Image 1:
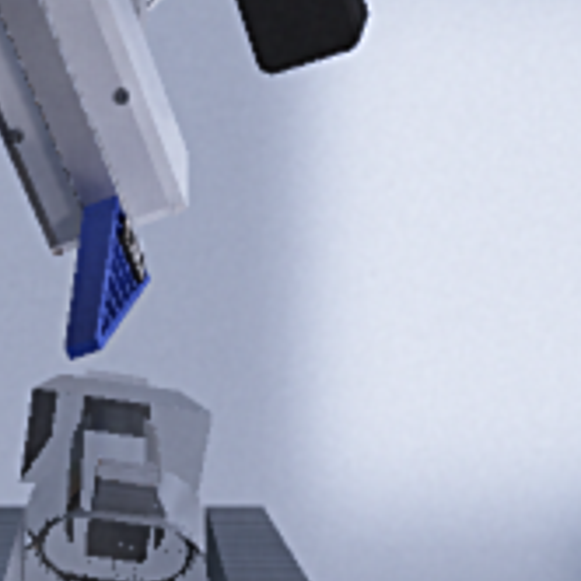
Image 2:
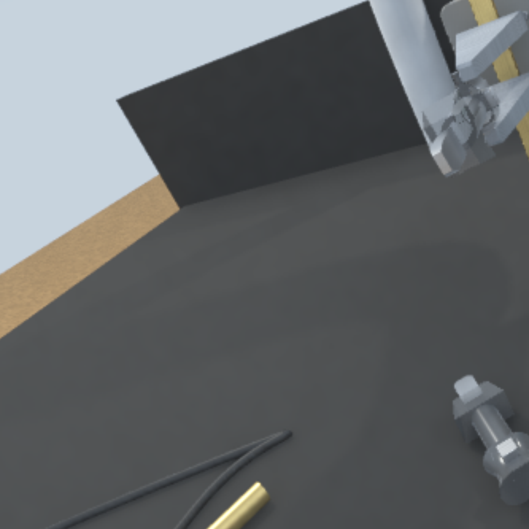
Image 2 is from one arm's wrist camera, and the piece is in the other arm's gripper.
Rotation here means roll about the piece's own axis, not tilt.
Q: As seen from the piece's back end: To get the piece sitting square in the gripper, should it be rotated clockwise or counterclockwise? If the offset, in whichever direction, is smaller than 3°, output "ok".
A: counterclockwise
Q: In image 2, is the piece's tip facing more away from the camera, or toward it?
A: toward
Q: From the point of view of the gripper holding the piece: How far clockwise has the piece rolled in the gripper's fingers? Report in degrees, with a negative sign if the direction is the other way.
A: 9
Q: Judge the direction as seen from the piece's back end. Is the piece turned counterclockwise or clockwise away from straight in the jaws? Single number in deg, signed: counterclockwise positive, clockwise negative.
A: -9
